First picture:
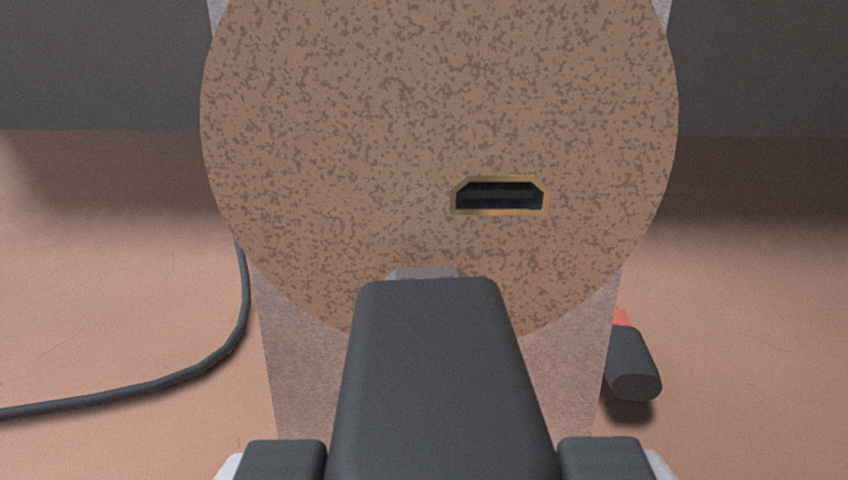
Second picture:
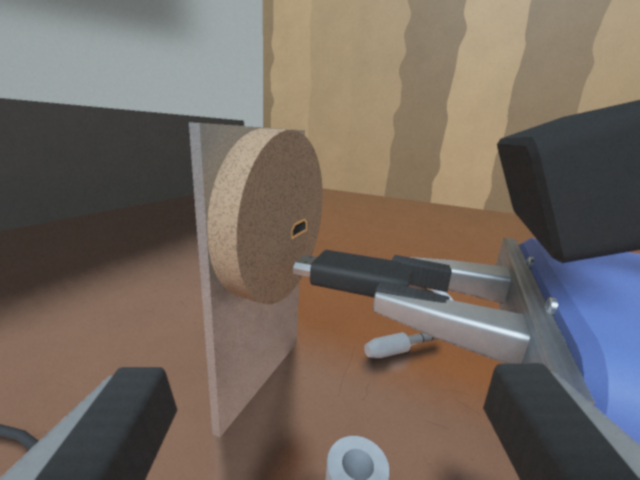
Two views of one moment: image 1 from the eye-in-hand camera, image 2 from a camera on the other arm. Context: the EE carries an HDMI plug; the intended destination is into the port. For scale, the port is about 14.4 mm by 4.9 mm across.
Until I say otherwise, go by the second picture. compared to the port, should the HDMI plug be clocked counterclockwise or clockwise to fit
clockwise
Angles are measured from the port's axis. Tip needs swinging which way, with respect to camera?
Away from the camera.
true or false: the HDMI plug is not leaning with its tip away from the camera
true
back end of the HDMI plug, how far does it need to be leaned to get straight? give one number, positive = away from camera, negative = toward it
-2°
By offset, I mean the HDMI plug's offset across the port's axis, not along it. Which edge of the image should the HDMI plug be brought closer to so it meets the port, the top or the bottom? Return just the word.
top
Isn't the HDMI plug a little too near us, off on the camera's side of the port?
Yes
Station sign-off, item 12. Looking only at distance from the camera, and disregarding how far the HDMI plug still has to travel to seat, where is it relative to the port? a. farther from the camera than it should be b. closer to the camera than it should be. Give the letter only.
b
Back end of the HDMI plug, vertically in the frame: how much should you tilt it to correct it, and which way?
2°, down
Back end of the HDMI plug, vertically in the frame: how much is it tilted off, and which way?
2°, up
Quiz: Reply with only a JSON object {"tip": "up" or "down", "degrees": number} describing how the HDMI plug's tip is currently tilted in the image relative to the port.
{"tip": "down", "degrees": 2}
